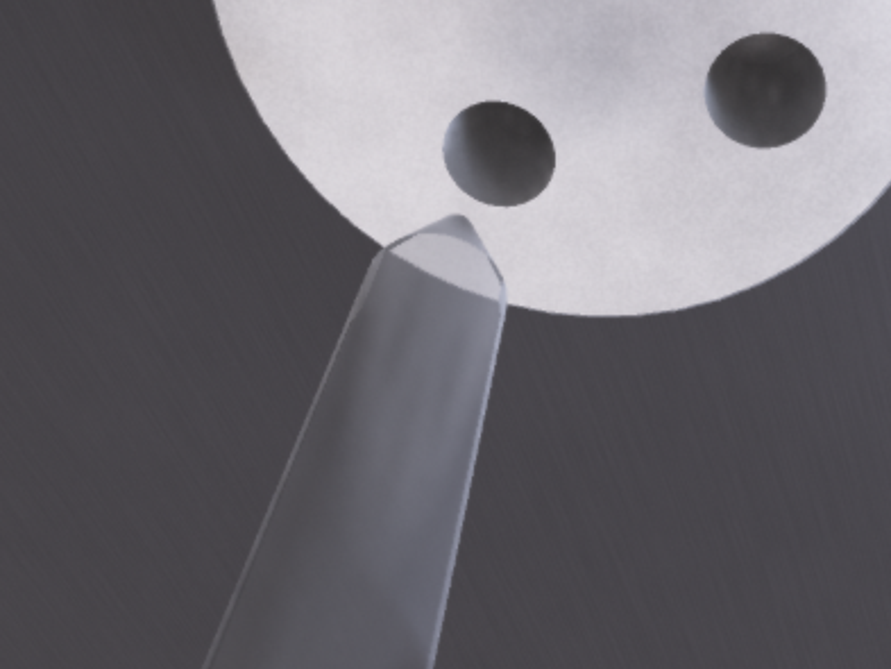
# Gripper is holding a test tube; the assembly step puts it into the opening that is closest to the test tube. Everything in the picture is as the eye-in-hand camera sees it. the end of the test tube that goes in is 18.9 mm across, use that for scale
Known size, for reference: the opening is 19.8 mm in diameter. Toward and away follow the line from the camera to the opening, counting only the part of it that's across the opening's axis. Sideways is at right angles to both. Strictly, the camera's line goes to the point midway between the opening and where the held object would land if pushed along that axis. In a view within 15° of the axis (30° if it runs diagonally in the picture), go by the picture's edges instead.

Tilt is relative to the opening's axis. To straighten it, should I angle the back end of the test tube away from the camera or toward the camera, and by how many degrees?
Toward the camera, 2 degrees
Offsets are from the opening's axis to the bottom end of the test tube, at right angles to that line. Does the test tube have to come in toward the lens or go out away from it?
out
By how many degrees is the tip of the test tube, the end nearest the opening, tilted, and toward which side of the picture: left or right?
6° to the left
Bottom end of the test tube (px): x=456, y=227
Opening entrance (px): x=498, y=155
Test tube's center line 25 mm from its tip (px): x=425, y=329
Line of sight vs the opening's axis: 26°
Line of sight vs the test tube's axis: 33°
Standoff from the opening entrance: 29.9 mm
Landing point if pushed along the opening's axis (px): x=498, y=149
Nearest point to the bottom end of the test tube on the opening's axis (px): x=457, y=234
